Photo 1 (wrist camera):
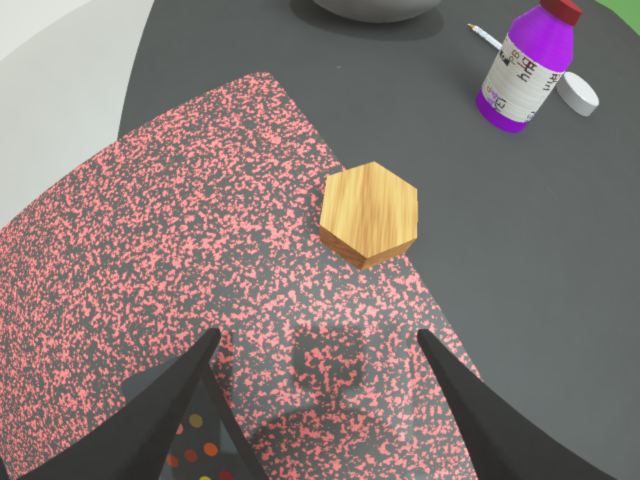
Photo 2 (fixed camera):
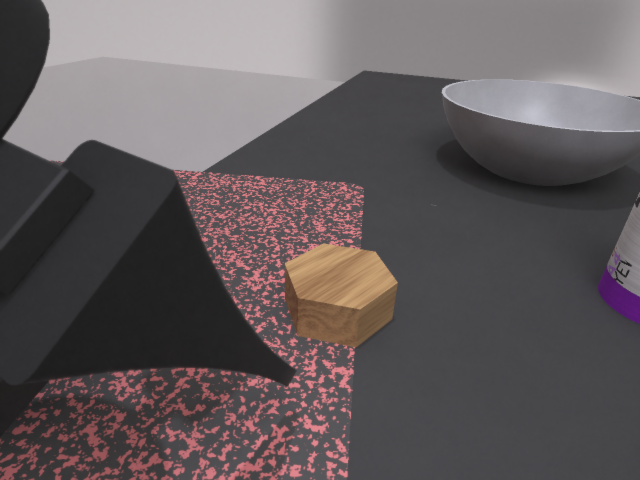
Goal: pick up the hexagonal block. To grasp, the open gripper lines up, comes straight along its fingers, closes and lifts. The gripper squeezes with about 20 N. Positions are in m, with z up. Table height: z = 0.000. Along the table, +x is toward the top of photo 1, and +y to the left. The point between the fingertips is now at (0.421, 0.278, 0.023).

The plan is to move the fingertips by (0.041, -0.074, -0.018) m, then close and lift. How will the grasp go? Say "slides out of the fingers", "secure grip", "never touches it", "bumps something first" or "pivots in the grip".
bumps something first

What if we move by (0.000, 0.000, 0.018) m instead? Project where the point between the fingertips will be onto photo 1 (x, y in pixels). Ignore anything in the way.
(318, 334)

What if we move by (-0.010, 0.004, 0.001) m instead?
(310, 358)
